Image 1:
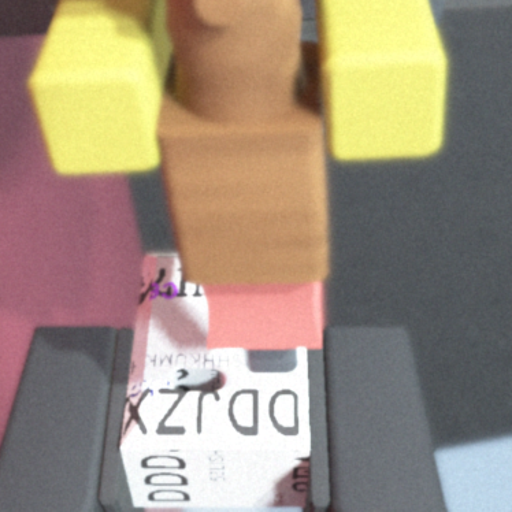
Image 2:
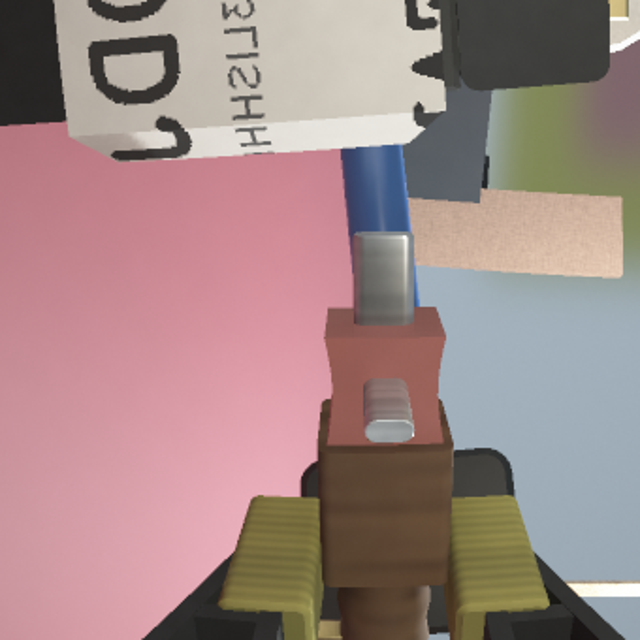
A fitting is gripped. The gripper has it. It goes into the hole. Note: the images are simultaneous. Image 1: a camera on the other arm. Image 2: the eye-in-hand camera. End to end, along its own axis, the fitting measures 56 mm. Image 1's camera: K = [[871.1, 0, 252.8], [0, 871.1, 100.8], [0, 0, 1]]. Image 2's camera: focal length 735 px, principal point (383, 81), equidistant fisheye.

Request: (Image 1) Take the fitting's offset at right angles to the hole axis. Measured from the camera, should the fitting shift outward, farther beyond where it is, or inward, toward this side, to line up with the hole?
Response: Outward
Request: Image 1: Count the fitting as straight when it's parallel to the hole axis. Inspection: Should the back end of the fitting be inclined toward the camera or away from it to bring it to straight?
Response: The back end should be inclined 7° toward the camera.
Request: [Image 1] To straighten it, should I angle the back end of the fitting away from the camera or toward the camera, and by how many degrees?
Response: Toward the camera, 7 degrees
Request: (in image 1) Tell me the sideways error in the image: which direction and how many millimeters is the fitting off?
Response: Right, 7 mm
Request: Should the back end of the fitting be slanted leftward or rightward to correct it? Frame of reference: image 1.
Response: It should be slanted rightward.
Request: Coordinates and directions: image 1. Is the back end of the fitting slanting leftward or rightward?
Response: It slants leftward.
